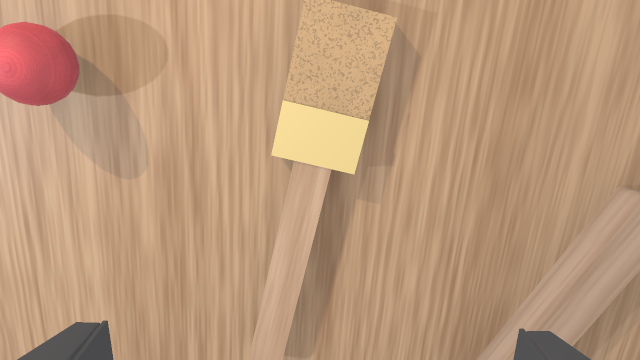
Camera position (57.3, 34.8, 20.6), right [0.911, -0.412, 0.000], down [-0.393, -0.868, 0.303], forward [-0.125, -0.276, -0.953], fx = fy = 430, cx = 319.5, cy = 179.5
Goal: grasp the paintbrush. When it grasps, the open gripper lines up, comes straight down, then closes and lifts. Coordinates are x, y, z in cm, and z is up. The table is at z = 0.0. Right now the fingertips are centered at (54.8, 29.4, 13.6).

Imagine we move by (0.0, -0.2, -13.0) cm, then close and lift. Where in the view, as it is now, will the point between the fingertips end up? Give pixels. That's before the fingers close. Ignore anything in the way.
(318, 175)

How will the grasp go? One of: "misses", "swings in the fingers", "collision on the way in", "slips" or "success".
success

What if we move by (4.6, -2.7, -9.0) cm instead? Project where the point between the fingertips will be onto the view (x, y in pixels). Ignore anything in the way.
(450, 213)

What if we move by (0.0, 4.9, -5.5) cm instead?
(245, 98)

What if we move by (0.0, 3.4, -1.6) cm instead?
(248, 186)

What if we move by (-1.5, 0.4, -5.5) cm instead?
(268, 247)

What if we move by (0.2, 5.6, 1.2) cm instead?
(150, 107)

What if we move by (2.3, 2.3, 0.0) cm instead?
(379, 215)
